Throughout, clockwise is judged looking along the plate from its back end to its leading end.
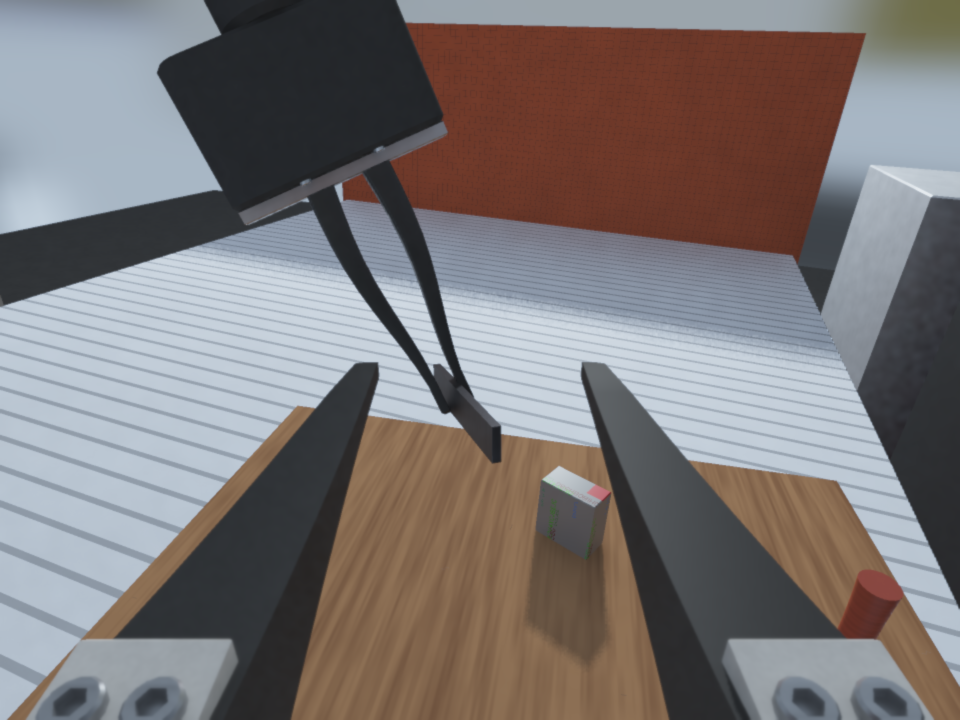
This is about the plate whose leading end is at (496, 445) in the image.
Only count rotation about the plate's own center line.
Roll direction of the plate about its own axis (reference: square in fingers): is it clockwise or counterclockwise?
counterclockwise
